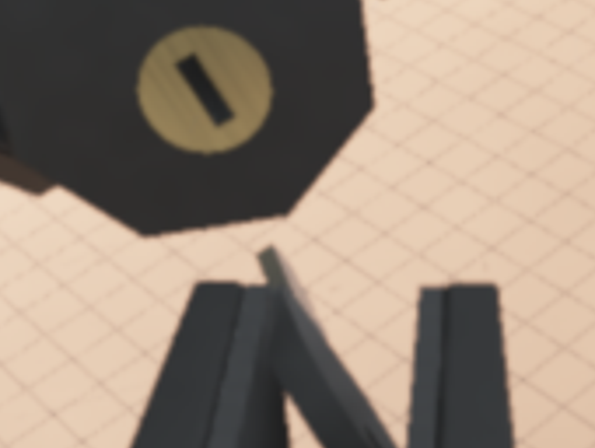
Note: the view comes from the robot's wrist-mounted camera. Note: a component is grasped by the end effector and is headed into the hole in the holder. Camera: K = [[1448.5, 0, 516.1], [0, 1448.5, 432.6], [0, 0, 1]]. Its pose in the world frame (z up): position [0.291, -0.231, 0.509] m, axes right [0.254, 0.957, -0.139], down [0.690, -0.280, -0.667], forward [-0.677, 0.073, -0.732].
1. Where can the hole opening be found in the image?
[205, 90]
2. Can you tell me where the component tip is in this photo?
[279, 266]
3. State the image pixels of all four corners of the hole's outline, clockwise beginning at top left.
[172, 63], [194, 51], [237, 116], [216, 128]
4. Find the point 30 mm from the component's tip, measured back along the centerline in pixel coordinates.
[344, 416]
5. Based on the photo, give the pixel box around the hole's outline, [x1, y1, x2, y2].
[172, 51, 237, 128]
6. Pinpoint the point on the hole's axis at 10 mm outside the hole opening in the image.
[210, 125]
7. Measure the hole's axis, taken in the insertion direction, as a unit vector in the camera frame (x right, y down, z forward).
[-0.22, -0.54, 0.81]
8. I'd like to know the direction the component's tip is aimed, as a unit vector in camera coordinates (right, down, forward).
[-0.31, -0.50, 0.81]
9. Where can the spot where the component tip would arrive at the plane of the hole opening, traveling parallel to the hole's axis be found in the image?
[260, 172]
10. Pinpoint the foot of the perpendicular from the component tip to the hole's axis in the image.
[217, 178]
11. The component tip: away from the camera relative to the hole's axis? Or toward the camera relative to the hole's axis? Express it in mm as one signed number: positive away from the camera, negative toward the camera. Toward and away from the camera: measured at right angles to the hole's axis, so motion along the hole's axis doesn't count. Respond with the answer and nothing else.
10
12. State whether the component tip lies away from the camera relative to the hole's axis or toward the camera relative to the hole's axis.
away
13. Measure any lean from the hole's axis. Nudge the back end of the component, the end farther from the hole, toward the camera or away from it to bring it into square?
Away from it
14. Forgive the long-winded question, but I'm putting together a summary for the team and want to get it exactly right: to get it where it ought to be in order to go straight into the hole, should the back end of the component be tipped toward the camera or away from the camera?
Away
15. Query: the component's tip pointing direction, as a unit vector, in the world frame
[-0.97, -0.10, -0.22]
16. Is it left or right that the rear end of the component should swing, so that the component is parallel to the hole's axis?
left
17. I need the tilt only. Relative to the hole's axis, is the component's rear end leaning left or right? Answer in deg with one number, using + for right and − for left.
5.3
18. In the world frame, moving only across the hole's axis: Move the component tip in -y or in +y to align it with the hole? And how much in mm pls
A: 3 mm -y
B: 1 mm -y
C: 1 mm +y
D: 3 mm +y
A
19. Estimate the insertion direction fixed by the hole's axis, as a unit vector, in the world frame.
[-0.98, 0.00, -0.20]
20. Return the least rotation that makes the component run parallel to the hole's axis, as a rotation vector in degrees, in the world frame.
[1, 1, -5]
